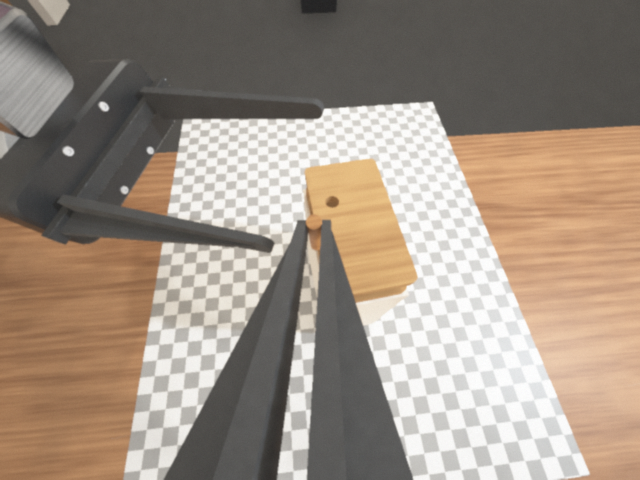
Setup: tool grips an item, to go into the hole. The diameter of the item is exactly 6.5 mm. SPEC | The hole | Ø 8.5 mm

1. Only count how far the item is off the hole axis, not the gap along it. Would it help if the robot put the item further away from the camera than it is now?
Yes
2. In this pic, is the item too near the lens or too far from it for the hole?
Too near
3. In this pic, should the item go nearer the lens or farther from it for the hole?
Farther
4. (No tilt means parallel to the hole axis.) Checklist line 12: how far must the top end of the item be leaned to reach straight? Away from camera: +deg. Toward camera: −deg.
11°
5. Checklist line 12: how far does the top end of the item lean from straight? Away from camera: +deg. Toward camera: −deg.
-11°
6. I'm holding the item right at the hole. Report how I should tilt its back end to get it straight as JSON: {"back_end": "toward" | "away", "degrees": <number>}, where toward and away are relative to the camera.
{"back_end": "away", "degrees": 11}
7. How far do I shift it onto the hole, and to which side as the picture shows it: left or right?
8.0 mm to the right
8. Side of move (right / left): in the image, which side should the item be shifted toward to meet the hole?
Right
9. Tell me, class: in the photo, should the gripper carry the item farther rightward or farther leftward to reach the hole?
It should carry it farther rightward.
